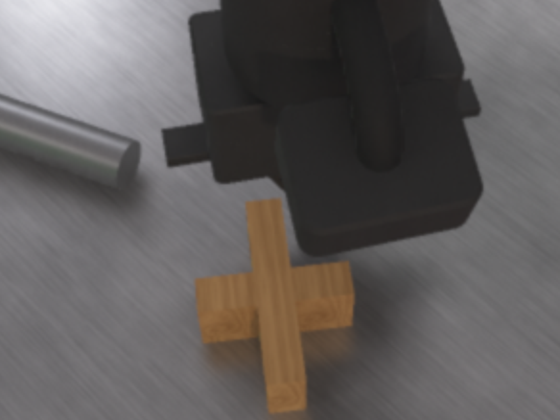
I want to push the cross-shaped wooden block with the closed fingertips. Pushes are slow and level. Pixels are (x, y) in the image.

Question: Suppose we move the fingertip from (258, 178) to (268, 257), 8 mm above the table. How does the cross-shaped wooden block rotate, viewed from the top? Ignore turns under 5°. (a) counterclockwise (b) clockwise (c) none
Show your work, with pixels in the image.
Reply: In the image, it goes mostly down.
The center of mass is at (274, 302). Projected to the push's height, it's at (275, 309).
The push's line passes through the center of mass.
Pushing down, through the center of mass, slides it with almost no turn.
Answer: c
